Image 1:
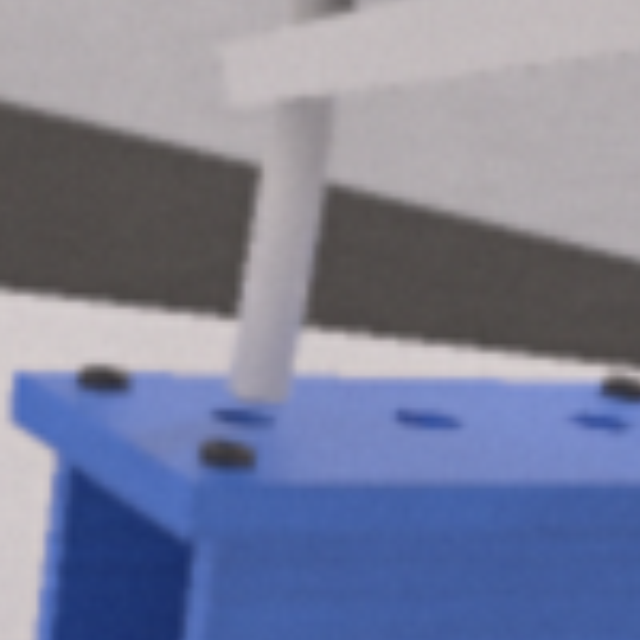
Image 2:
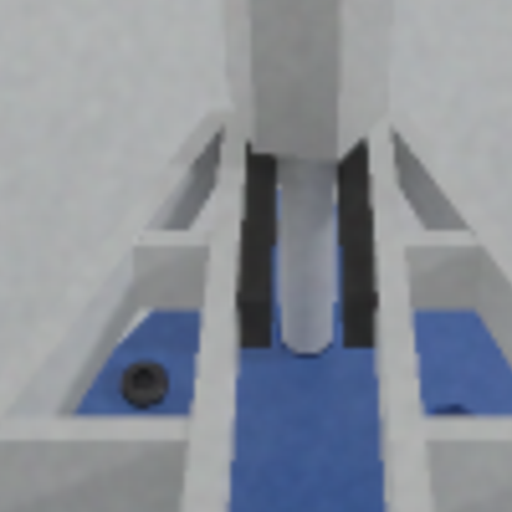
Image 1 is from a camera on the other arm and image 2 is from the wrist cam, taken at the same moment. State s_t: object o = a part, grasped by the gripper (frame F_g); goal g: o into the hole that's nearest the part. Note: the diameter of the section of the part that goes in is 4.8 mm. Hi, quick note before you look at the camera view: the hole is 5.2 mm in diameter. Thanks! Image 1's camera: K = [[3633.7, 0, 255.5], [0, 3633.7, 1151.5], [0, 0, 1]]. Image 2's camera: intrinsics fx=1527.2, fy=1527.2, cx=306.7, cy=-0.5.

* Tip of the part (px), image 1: [256, 400]
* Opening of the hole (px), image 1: [242, 417]
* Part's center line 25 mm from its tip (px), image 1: [310, 75]
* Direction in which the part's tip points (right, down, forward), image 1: [-0.16, 0.90, 0.40]
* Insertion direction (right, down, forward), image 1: [-0.13, 0.90, 0.41]
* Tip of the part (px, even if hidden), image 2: [307, 333]
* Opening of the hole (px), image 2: [305, 335]
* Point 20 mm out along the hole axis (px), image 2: [299, 199]
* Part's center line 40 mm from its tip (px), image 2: [307, 35]
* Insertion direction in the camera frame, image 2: [0.02, 0.72, 0.69]
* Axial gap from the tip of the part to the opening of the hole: 1.5 mm
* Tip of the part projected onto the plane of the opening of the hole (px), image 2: [307, 343]
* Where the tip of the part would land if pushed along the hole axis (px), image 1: [254, 419]
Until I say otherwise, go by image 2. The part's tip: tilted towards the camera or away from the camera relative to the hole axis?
Away
